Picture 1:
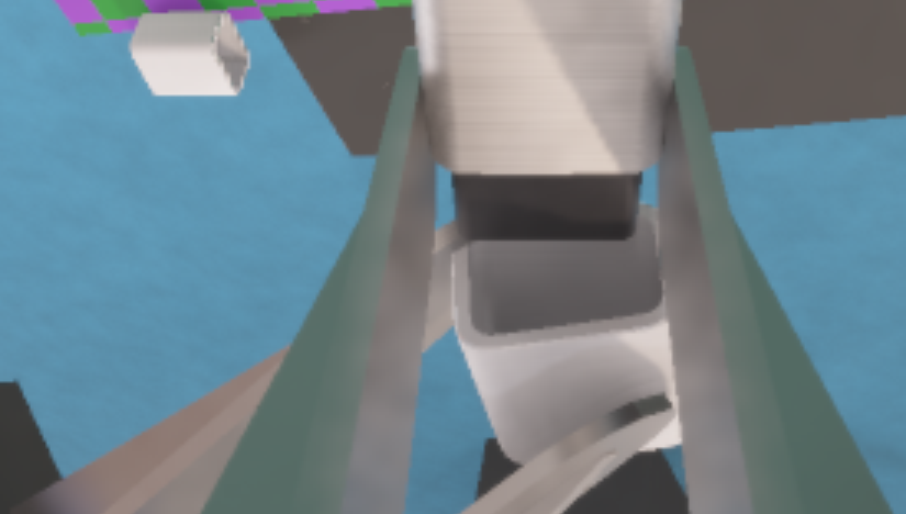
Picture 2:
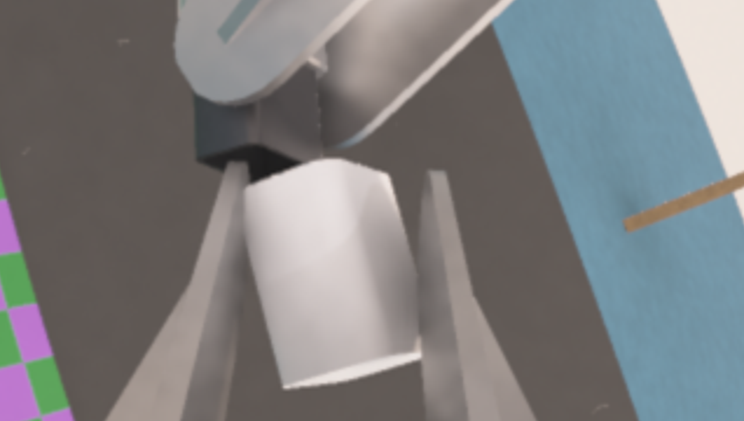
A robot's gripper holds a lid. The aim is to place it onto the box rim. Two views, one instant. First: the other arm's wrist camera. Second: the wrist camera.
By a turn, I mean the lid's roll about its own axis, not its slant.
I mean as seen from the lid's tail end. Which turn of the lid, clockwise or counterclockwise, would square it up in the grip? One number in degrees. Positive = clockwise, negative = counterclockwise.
26.0
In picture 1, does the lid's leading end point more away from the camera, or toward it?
Toward
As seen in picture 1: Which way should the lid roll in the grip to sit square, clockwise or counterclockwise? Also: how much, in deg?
26.0° counterclockwise
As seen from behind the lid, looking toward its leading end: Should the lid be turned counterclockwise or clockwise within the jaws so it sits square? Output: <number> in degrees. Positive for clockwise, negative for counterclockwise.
26.0
